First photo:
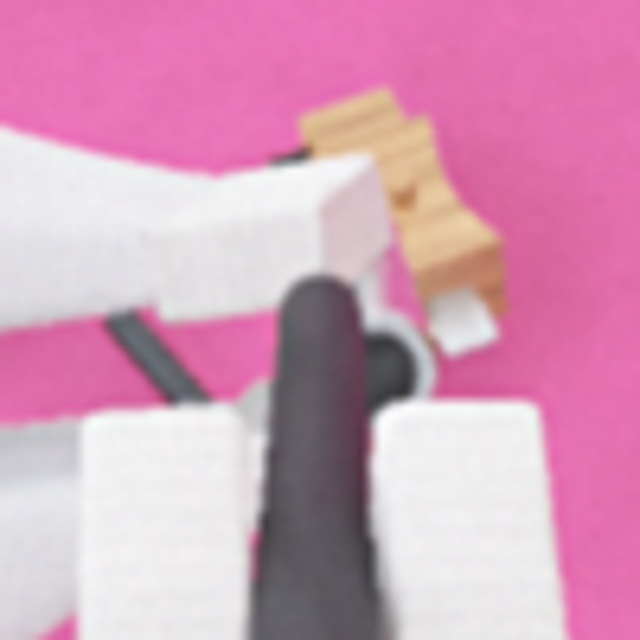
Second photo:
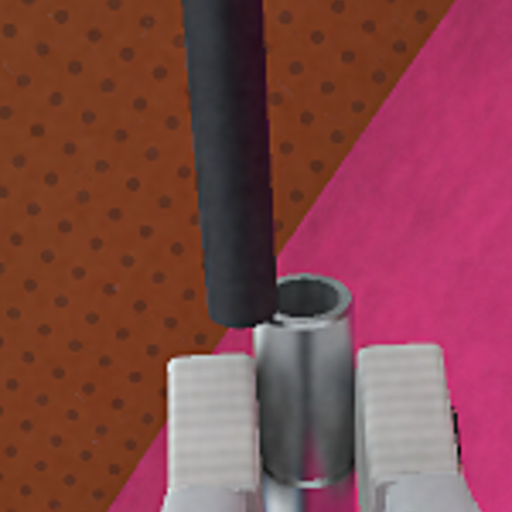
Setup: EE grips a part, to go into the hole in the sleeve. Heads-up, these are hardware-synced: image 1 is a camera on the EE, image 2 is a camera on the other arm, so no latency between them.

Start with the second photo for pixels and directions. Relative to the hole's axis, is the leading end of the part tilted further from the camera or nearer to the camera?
Further
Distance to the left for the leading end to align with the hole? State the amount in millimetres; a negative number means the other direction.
-5.6
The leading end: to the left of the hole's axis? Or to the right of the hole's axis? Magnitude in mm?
Left, 5.6 mm
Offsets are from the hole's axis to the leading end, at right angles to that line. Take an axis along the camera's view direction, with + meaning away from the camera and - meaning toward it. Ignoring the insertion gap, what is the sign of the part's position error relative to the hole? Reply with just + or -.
-
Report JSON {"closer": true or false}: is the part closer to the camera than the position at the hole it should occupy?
{"closer": true}
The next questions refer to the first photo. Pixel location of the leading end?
(320, 314)
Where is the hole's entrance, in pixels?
(374, 374)
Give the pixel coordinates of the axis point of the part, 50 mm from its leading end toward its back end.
(315, 536)
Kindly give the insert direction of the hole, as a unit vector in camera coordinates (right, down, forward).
[-0.03, -0.34, 0.94]
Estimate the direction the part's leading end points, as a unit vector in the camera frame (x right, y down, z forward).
[0.01, -0.34, 0.94]
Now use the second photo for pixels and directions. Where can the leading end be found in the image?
(242, 308)
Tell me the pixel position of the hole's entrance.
(302, 297)
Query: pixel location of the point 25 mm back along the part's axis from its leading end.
(225, 52)
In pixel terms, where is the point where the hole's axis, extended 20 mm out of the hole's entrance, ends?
(296, 99)
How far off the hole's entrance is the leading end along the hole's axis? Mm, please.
1.0 mm
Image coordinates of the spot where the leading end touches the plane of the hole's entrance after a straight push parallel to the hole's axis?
(243, 317)
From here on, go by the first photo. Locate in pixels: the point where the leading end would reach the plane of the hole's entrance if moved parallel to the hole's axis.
(320, 311)
